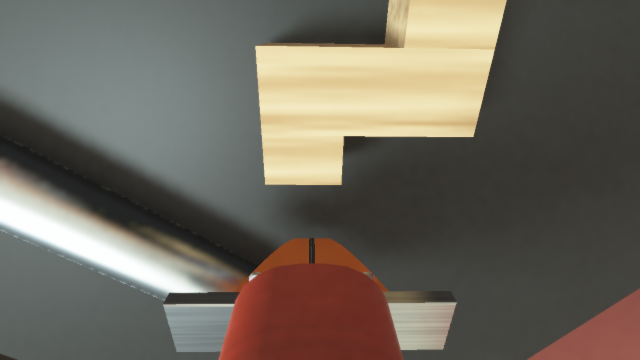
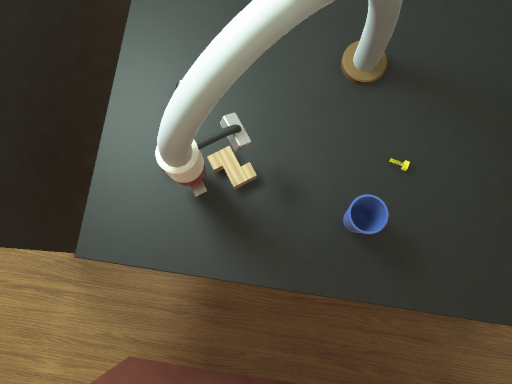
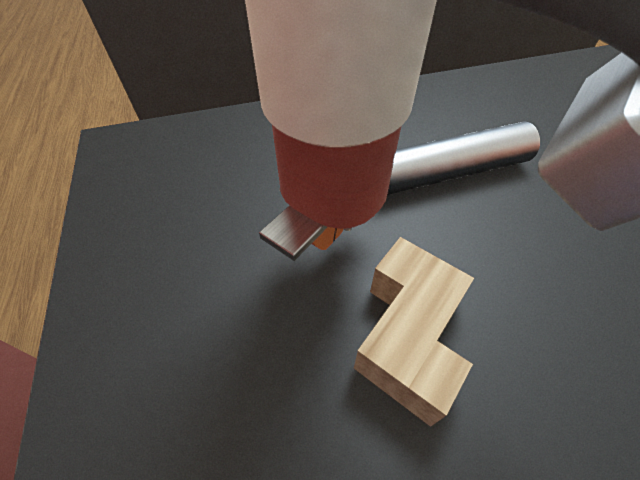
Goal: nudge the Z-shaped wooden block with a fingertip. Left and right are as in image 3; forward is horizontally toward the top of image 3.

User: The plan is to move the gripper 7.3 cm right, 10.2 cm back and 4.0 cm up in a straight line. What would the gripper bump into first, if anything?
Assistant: The Z-shaped wooden block
